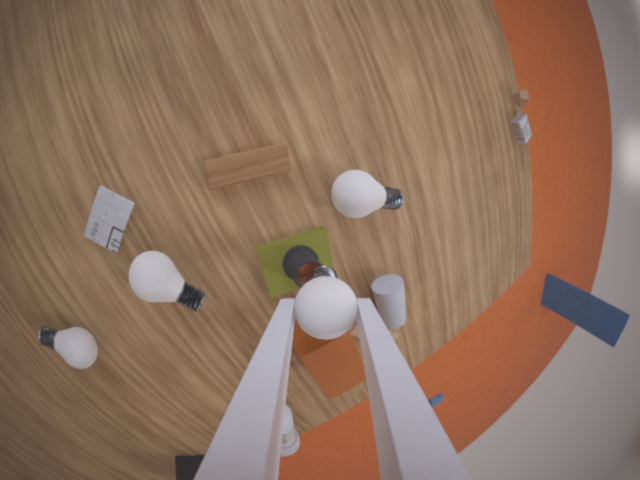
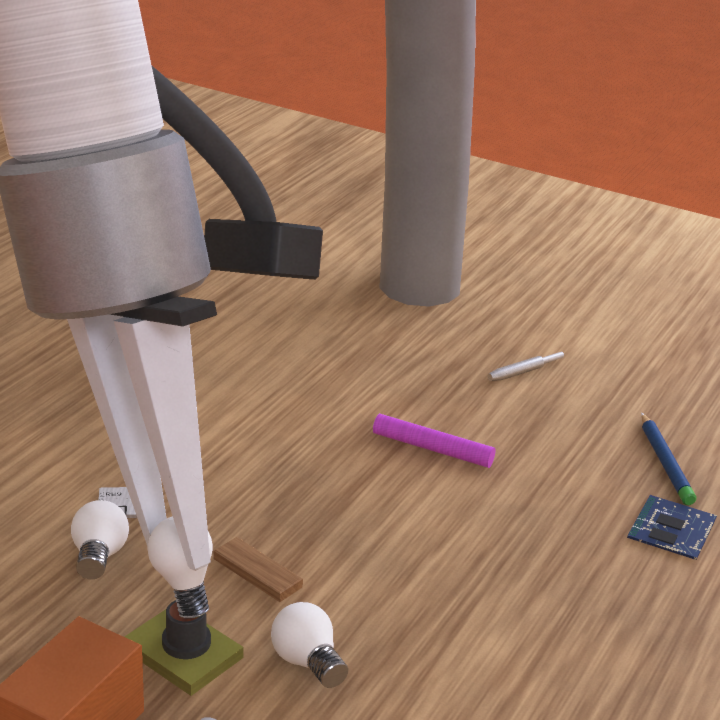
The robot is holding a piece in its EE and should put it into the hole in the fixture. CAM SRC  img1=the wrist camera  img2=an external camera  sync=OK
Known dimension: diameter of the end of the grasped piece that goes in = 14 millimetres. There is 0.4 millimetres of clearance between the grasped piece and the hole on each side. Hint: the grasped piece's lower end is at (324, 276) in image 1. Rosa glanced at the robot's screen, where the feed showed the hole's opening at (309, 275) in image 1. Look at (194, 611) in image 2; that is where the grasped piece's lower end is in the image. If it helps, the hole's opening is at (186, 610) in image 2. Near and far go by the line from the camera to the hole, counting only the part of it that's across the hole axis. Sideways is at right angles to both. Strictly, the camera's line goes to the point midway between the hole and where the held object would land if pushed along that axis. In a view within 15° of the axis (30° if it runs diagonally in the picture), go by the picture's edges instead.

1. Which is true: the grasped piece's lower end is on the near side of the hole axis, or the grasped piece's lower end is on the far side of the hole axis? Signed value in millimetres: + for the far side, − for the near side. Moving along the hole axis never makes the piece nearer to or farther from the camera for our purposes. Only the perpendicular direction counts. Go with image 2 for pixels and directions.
-6.2
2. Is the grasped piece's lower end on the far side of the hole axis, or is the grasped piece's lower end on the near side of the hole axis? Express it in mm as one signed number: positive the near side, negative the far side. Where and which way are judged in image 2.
6.2
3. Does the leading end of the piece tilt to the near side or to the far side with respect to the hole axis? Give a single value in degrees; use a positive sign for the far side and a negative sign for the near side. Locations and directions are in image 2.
-17
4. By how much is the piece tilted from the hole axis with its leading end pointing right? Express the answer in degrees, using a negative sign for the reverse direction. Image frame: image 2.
11
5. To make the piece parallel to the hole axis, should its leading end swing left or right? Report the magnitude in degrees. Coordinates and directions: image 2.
Left, 11°
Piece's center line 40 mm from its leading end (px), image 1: (326, 319)
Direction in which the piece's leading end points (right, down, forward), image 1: [0.00, -0.32, 0.95]
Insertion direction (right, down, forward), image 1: [-0.35, -0.31, 0.89]
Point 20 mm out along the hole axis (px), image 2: (185, 575)
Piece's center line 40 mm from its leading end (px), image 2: (175, 528)
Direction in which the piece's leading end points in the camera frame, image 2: [0.17, 0.95, 0.25]
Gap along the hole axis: 4.3 mm
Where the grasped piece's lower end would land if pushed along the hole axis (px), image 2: (194, 619)
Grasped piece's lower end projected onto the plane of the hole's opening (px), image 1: (321, 273)
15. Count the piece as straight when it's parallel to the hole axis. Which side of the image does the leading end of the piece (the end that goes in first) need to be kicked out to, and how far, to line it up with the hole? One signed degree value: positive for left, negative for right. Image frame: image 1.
17°
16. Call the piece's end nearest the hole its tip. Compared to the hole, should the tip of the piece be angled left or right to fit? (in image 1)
Left.
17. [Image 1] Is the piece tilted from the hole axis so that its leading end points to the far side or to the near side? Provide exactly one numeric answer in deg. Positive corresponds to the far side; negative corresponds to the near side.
12
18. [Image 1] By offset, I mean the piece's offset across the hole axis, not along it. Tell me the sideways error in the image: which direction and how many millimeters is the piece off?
Right, 5.8 mm
